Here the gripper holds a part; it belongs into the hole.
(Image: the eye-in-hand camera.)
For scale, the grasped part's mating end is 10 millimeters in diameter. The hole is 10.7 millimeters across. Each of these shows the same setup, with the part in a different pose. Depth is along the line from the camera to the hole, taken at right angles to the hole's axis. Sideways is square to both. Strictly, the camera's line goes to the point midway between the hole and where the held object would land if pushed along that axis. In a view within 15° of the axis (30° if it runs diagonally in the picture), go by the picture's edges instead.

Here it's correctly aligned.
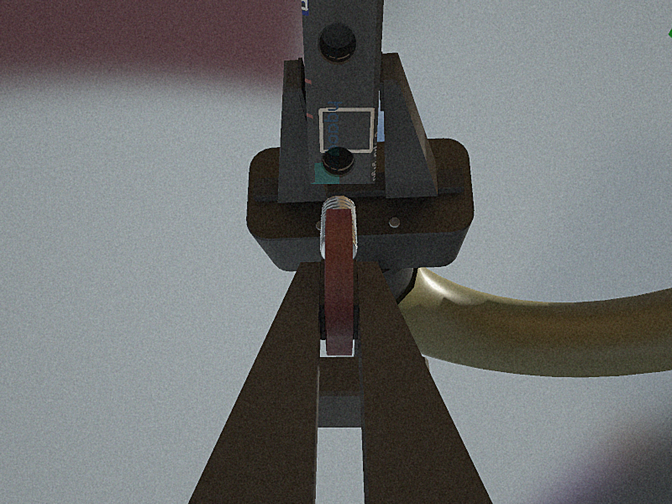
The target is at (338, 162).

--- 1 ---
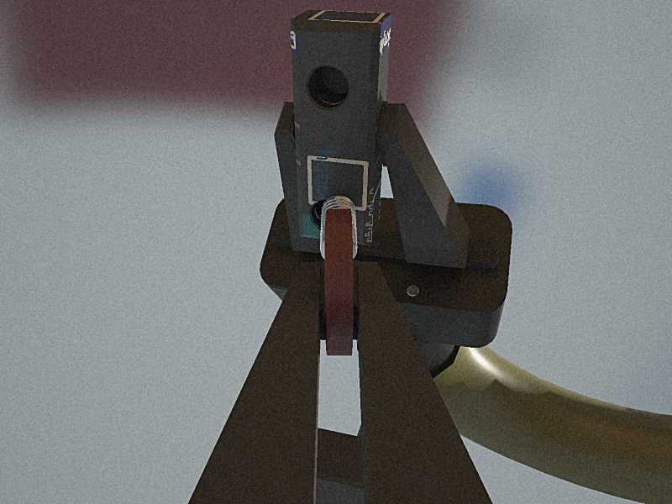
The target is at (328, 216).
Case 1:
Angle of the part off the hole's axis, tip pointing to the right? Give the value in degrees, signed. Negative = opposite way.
-15
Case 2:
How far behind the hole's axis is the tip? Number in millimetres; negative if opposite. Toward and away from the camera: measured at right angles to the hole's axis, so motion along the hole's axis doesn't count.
-4.9
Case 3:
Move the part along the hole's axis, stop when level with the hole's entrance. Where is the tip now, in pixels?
(339, 206)
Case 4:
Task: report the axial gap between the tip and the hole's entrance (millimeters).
1.3

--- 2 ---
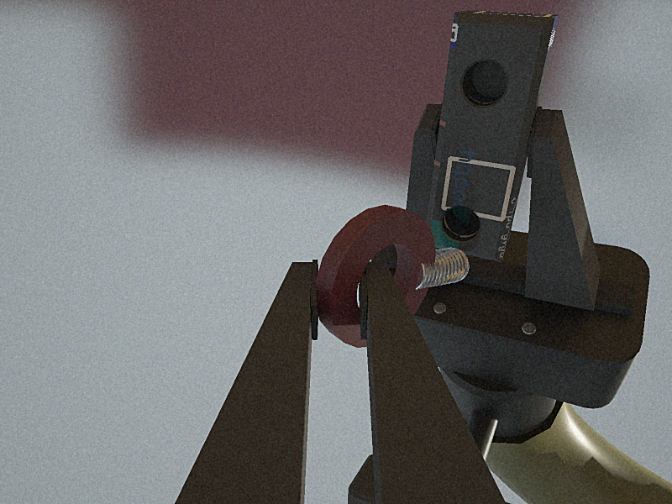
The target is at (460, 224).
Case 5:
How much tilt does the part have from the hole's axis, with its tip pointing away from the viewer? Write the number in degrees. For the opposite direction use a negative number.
5
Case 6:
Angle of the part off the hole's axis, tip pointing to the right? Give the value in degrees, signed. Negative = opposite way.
29
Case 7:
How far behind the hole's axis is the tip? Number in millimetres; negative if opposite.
10.0
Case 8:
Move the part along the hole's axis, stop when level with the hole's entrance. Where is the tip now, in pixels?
(458, 258)
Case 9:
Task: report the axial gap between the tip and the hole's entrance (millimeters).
3.9

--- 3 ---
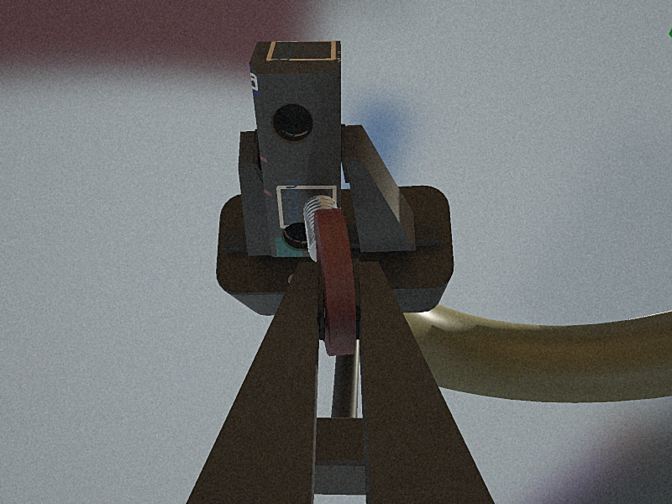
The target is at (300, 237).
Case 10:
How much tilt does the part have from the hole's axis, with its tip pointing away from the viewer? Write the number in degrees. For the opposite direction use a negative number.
1
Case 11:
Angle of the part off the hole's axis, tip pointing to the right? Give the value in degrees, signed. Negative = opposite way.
-7
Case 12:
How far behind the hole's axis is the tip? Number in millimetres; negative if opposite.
-13.7
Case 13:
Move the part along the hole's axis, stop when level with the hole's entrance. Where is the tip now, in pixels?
(320, 202)
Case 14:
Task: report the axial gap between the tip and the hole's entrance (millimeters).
3.0

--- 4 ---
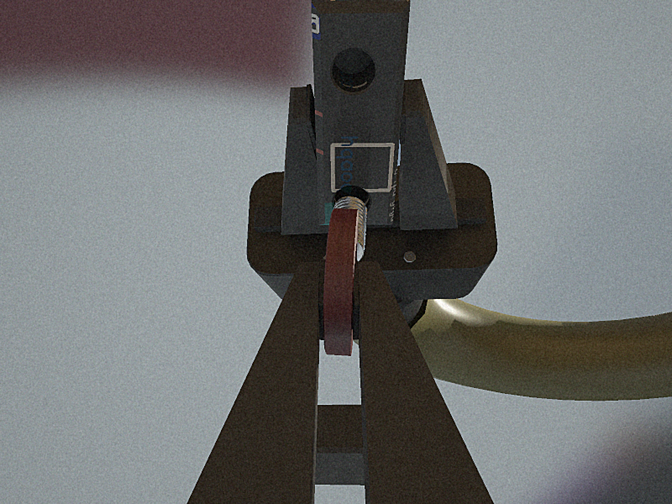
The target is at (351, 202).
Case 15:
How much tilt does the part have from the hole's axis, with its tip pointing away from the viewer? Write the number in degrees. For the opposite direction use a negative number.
1
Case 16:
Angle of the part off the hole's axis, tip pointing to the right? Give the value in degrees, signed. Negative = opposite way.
4
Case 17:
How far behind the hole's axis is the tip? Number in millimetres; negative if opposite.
1.4
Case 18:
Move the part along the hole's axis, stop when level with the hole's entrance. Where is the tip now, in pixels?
(349, 206)
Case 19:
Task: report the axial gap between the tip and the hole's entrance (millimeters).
1.8

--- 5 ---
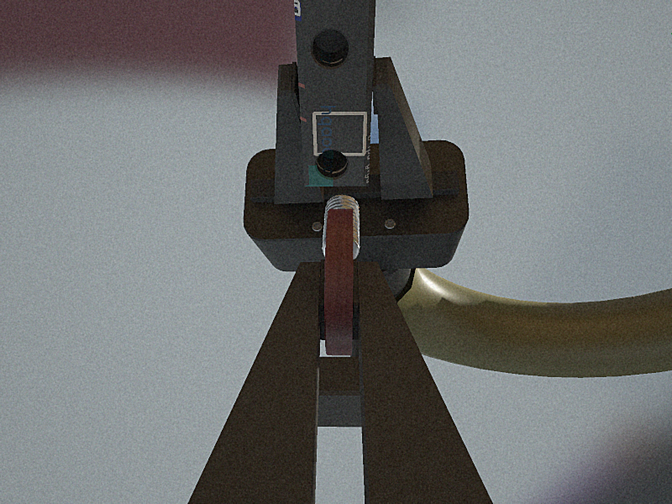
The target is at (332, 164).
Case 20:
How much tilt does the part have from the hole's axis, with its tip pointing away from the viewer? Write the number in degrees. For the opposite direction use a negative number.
-1
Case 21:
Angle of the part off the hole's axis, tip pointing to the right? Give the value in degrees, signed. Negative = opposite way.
1
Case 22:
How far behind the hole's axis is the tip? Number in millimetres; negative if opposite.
-2.2
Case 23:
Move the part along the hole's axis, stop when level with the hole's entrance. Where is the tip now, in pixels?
(341, 159)
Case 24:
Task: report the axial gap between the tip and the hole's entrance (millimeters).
28.8

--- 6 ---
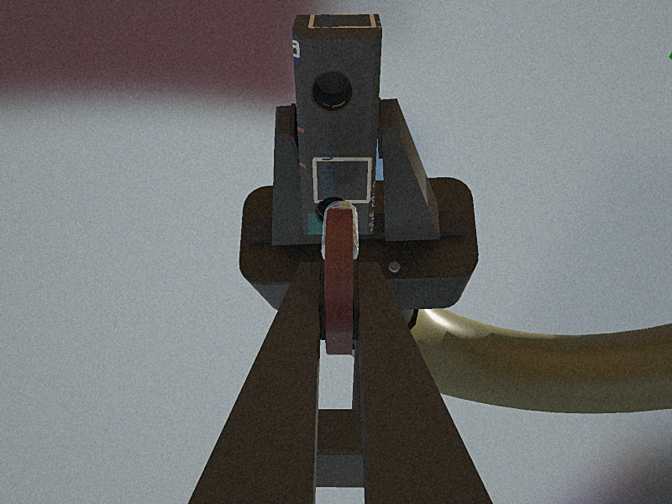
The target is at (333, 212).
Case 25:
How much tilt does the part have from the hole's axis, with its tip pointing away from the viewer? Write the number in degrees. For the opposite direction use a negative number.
2
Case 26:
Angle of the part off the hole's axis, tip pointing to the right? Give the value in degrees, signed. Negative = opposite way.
1
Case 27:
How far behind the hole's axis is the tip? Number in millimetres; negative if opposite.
-4.7
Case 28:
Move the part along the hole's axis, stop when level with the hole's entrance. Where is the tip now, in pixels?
(340, 199)
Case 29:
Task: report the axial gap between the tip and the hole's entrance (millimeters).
8.2

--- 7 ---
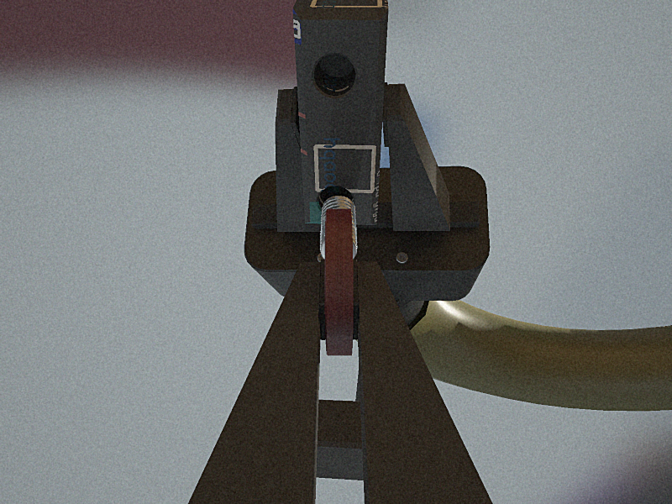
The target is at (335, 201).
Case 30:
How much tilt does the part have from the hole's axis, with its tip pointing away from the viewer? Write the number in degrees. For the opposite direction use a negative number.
0
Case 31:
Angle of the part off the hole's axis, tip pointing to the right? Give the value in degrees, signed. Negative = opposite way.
-3
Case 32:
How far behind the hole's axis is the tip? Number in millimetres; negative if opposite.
-1.2
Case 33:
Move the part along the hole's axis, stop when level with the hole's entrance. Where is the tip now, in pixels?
(339, 198)
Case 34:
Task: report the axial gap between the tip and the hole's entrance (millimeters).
5.2
